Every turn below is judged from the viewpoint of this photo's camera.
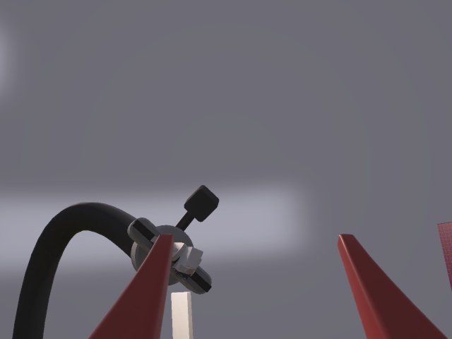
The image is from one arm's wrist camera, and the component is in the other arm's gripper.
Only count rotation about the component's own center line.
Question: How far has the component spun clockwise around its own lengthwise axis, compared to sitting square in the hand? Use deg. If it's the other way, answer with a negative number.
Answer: -19
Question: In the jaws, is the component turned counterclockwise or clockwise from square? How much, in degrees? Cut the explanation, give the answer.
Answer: Counterclockwise, 19 degrees
